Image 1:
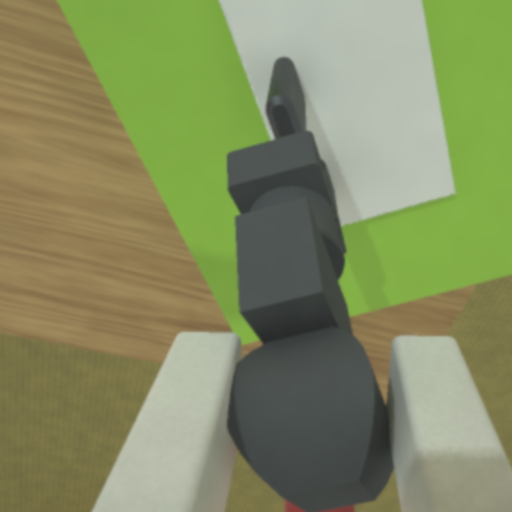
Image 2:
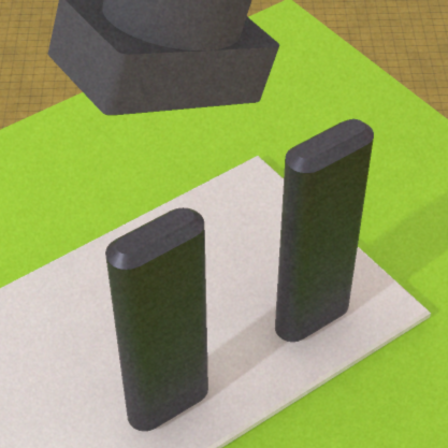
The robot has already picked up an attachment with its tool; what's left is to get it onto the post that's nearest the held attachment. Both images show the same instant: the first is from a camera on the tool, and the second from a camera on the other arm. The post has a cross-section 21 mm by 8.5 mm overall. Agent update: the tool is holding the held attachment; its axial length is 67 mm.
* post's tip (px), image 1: (286,132)
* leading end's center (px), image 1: (288,190)
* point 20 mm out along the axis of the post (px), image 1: (285,158)
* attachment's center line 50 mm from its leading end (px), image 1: (317,395)
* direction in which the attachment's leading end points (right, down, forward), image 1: [-0.14, -0.78, 0.61]
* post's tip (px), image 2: (154,230)
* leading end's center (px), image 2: (156,78)
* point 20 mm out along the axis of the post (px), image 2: (148,151)
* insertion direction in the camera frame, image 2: [0.01, 0.62, 0.79]
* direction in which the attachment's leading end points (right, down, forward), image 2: [-0.28, 0.74, 0.61]
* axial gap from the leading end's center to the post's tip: 34.5 mm
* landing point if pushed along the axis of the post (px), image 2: (165,224)
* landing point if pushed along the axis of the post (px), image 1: (290,140)

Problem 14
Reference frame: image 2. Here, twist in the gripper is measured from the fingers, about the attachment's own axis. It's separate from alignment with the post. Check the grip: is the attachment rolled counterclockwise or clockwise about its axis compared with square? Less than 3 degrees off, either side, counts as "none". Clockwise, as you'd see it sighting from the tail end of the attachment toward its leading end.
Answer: counterclockwise

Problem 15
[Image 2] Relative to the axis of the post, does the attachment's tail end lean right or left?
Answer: right

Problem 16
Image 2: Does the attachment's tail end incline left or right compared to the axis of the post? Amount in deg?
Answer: right, 18 degrees

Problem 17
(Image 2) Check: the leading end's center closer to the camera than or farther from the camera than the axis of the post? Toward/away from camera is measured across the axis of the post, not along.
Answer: farther

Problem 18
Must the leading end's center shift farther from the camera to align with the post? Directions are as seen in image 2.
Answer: no

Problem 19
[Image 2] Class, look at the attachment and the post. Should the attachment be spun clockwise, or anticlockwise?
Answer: anticlockwise

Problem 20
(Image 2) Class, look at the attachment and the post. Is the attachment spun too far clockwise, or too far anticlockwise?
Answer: clockwise

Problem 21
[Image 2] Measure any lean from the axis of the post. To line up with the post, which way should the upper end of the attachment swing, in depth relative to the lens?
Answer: Toward the lens

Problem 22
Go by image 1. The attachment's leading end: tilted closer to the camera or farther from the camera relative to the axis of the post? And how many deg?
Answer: closer, 20 degrees

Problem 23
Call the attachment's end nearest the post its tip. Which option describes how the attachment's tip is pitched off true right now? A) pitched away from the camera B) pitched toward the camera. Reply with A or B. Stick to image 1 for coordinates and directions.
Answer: B
